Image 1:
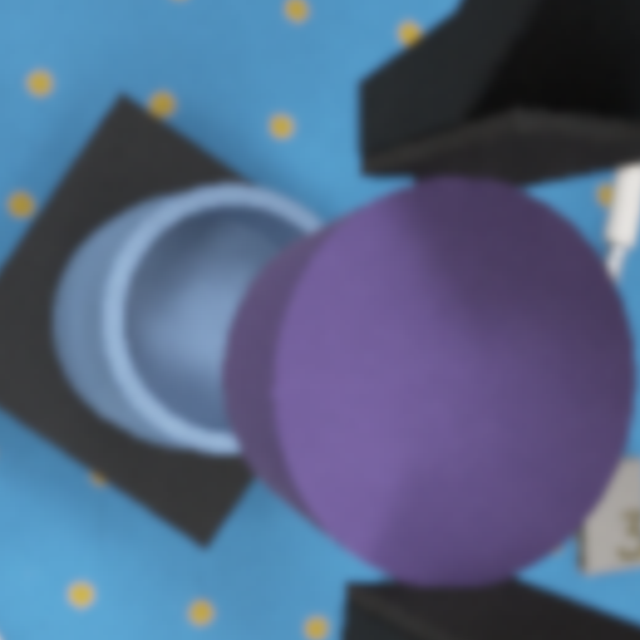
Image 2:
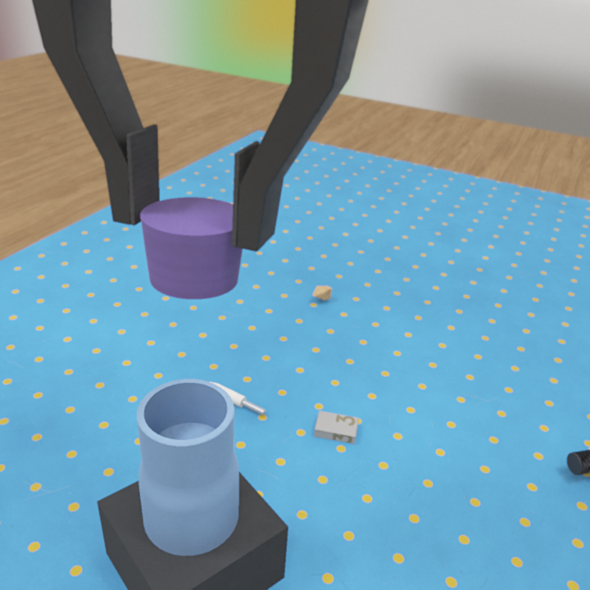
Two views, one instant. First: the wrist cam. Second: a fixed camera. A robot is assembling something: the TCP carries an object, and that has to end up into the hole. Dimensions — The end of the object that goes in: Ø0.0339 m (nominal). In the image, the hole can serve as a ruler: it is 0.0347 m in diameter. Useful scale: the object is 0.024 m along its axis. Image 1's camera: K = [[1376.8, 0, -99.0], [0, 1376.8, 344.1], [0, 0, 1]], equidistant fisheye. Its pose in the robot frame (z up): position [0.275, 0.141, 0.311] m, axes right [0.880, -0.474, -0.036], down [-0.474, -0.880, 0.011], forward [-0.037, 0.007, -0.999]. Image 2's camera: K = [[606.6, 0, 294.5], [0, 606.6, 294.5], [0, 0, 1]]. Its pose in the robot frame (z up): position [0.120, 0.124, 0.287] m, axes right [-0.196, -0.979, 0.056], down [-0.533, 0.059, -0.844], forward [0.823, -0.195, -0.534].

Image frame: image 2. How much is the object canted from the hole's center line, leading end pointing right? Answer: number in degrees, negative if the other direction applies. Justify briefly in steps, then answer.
Leading end at [194, 278]
20 mm back along its center line: [194, 226]
If it were straight, that would be at [192, 228]
The difference has a component of 2.0 px right
At about 2.94 px/mm, that's 2.0 / 2.94 = 0.7 mm
Its rear end leans asin(0.7 / 20) = 2° that way, so its leading end points left
=> -2

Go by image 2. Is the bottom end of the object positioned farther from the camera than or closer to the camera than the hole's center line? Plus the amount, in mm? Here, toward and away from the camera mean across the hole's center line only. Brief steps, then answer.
Leading end at [194, 278], hole at [186, 409]
Gap along the axis ≈ 65.4 mm
Pushed straight in, it lands at [199, 412]
Its miss has a component of 4.2 px closer to the camera
Scale that way ≈ 1.65 px/mm
Offset = 4.2 / 1.65 = 2.5 mm
=> closer, 2.5 mm

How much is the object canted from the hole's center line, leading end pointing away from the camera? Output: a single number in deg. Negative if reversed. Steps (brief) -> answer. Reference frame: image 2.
Leading end at [194, 278]
20 mm back along its center line: [194, 226]
If it were straight, that would be at [192, 228]
The difference has a component of 1.7 px farther from the camera
At about 1.29 px/mm, that's 1.7 / 1.29 = 1.3 mm
Its rear end leans asin(1.3 / 20) = 4° that way, so its leading end points closer to the camera
=> -4
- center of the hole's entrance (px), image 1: [235, 319]
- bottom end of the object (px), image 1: [366, 374]
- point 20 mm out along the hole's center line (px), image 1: [266, 318]
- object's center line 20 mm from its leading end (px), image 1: [446, 381]
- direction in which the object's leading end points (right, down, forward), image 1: [-0.04, -0.01, 1.00]
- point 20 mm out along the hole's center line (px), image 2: [184, 372]
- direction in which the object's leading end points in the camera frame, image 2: [-0.08, 0.88, 0.47]
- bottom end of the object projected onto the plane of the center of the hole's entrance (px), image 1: [237, 359]

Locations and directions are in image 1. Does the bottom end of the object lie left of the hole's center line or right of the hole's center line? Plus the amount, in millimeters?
right, 0.2 mm

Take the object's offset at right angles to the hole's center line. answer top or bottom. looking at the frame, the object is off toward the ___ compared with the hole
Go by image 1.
bottom

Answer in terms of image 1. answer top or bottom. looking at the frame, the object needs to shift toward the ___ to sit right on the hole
top
